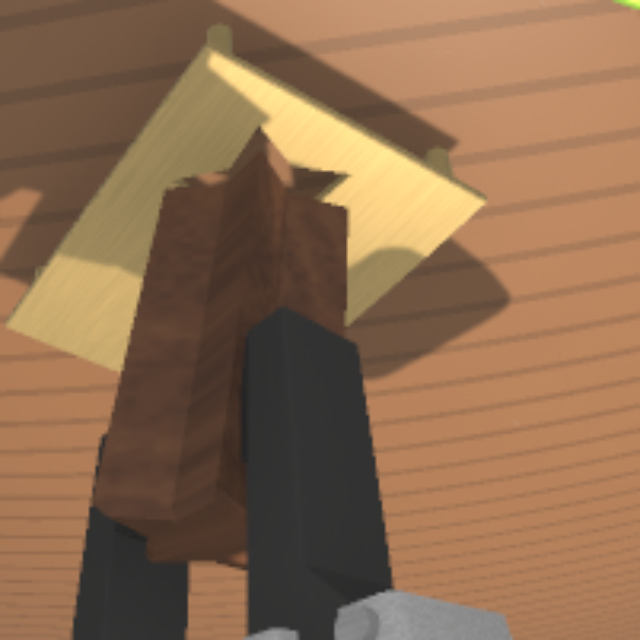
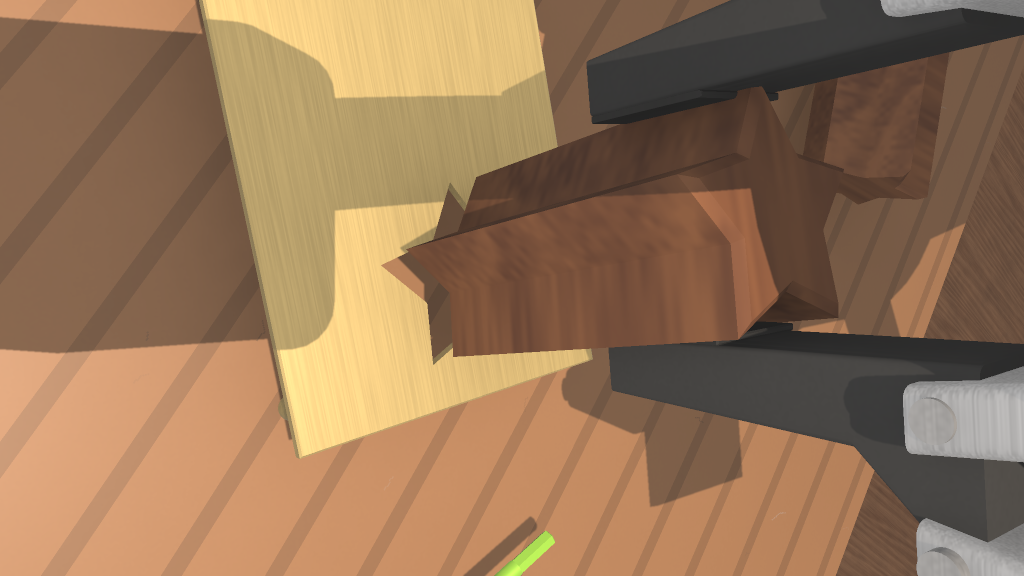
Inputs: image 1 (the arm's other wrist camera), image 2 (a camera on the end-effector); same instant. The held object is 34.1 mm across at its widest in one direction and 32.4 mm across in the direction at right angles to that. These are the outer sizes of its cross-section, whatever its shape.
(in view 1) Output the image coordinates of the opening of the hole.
(262, 199)

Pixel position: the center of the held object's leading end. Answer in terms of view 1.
(255, 214)

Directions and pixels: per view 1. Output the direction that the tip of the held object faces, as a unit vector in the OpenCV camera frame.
[0.10, -0.64, 0.76]

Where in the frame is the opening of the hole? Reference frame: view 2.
(467, 276)

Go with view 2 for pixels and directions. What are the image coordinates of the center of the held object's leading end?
(485, 272)

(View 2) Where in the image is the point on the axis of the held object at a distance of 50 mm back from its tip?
(687, 232)

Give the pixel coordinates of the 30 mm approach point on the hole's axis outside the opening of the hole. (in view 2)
(563, 275)

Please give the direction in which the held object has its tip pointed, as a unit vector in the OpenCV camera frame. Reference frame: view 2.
[-0.59, 0.10, 0.80]

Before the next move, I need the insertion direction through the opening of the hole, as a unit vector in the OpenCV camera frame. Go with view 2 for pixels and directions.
[-0.56, 0.00, 0.83]

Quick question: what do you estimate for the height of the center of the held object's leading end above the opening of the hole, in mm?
4.7 mm

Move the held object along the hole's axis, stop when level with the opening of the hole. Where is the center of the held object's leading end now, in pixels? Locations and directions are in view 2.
(472, 272)

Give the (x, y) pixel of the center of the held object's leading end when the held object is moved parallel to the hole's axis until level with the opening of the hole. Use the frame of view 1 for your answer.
(255, 197)

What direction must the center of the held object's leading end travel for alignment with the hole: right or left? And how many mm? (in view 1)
right, 1.4 mm

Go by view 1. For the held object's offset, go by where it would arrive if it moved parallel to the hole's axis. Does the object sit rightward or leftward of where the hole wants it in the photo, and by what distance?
Leftward, 1.4 mm

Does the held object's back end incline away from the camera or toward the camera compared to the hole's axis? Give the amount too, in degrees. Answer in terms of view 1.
away, 3°

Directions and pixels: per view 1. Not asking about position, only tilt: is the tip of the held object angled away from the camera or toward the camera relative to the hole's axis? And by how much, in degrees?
toward, 3°

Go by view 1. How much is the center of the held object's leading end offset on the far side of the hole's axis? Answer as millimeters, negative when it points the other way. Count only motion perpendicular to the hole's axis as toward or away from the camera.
-0.4

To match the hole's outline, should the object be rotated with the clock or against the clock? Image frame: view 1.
against

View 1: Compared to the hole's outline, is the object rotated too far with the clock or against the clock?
with

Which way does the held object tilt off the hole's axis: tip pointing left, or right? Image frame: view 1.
right

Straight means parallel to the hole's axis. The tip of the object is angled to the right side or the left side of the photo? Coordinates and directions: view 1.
It is angled to the right side.

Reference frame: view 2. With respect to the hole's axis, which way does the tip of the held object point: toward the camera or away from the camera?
toward

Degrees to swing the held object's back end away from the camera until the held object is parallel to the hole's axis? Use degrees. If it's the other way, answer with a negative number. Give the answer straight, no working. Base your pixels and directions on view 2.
-2
